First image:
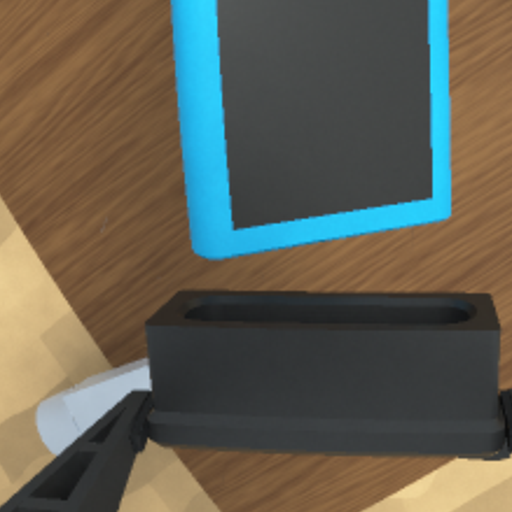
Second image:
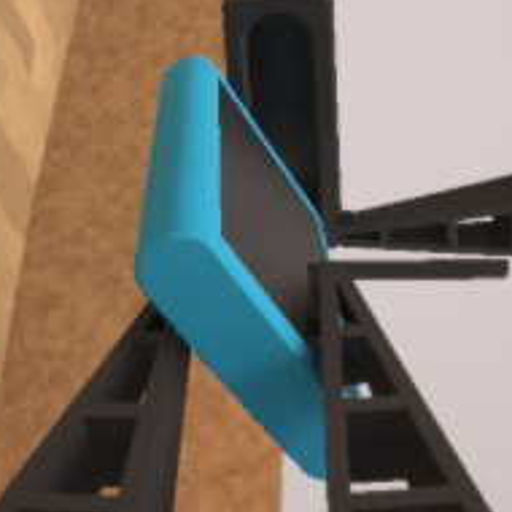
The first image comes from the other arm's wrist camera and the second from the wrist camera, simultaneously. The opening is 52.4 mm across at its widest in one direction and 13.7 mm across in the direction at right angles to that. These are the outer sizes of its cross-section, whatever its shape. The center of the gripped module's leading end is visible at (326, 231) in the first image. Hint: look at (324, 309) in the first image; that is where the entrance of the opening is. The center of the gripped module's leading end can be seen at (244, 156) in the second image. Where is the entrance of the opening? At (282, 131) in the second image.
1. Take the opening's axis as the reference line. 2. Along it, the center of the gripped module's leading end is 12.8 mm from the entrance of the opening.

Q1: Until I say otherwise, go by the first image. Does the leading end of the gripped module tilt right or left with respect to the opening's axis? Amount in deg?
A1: right, 2 degrees
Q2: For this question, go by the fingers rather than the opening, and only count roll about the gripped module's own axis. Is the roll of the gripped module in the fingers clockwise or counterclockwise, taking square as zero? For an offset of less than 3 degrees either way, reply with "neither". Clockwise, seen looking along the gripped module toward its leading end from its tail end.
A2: counterclockwise
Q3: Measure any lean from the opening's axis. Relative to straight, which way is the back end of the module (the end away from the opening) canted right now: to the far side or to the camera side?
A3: Camera side
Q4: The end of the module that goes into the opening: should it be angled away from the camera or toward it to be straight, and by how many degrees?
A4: Toward the camera, 5°
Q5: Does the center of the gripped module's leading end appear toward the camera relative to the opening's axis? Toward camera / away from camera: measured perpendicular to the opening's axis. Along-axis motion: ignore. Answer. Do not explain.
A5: no
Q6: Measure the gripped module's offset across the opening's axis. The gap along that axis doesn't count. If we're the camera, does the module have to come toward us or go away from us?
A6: toward us
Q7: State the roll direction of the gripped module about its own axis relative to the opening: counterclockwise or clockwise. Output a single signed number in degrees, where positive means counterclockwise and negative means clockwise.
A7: 28
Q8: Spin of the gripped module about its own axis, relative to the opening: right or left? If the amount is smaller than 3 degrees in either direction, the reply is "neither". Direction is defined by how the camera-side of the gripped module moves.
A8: right
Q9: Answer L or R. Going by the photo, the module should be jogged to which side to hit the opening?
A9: L
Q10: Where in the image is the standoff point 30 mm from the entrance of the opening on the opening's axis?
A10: (321, 143)
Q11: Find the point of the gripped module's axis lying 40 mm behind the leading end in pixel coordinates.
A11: (315, 16)
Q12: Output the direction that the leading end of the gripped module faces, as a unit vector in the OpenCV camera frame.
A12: [0.03, 0.95, 0.30]
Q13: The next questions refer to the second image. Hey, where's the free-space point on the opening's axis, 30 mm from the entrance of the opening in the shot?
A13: (278, 188)
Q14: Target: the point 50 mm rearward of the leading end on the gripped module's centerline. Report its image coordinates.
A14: (255, 282)
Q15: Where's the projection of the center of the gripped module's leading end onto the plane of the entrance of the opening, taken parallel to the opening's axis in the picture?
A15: (248, 133)
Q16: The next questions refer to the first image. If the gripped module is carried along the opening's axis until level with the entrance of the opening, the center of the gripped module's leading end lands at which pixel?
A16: (328, 297)
